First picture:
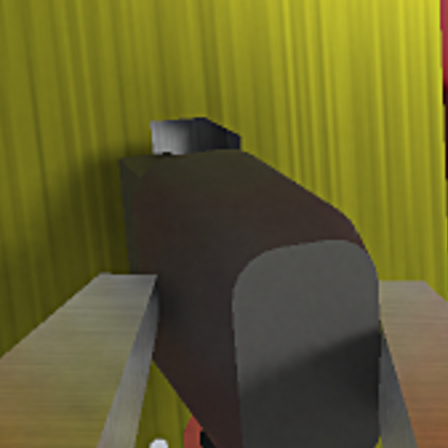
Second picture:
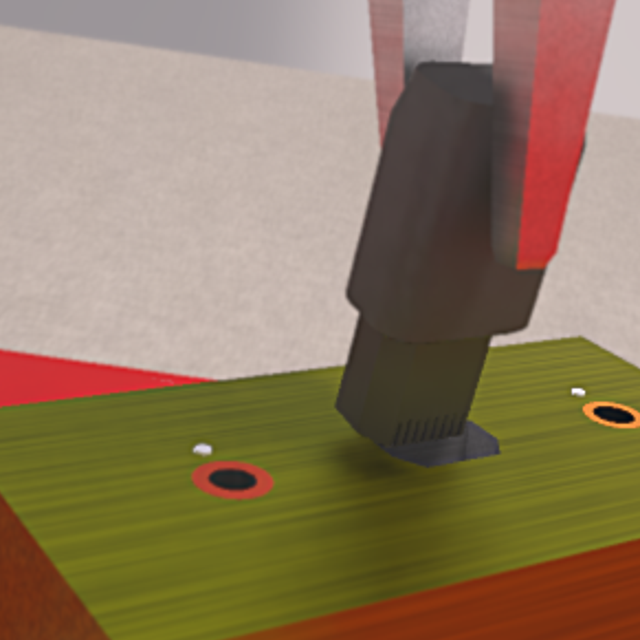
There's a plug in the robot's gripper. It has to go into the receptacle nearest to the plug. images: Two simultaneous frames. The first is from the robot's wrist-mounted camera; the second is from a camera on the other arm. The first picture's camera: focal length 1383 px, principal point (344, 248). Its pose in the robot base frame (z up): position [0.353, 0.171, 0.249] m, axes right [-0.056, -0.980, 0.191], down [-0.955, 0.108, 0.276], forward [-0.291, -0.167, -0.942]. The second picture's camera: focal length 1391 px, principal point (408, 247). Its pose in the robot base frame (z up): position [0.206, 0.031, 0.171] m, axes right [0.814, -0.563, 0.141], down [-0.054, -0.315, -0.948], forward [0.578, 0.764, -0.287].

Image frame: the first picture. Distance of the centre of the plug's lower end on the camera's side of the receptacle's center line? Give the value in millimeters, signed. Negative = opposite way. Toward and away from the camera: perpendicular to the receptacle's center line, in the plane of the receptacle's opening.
-2.1

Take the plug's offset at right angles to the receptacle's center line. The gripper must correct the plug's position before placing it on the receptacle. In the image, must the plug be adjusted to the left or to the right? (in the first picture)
To the right

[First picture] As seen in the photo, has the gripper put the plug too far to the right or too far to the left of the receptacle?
It has put it too far to the left.

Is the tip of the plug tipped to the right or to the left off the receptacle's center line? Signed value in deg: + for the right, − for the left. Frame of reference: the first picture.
-10

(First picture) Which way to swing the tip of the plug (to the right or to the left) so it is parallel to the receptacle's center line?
right

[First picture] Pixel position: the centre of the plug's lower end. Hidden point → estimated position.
(167, 224)

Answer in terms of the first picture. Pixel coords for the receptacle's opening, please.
(201, 191)

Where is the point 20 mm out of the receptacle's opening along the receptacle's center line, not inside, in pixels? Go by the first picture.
(220, 237)

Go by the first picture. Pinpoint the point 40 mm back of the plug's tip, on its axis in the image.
(279, 333)

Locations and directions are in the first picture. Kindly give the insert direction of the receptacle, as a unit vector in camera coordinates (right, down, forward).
[-0.19, -0.28, 0.94]

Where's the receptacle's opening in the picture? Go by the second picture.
(441, 444)

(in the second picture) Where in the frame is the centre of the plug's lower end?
(405, 421)

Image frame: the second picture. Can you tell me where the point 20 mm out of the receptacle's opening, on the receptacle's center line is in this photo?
(465, 300)

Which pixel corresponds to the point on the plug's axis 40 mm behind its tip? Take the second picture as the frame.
(485, 145)

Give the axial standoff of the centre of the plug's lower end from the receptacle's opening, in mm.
1.7 mm

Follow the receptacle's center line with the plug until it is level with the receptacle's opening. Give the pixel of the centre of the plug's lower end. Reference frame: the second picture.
(404, 433)

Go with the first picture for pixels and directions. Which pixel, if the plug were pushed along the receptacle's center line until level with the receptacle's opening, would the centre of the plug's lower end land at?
(166, 220)

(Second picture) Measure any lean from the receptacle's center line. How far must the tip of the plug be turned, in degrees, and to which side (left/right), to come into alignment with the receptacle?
6 degrees, right

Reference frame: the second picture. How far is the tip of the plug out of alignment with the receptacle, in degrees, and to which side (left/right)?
6 degrees, left
